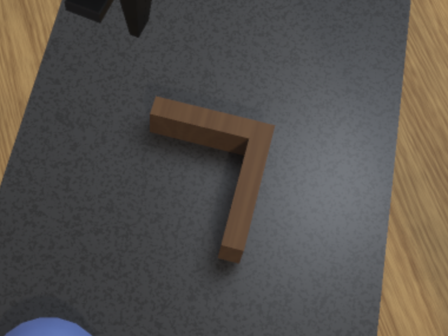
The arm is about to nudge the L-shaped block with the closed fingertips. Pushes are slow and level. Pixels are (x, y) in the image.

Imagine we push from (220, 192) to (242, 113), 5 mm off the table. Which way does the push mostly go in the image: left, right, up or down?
up

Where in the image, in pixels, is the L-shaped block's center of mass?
(226, 162)

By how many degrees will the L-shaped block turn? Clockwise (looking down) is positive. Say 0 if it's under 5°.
0
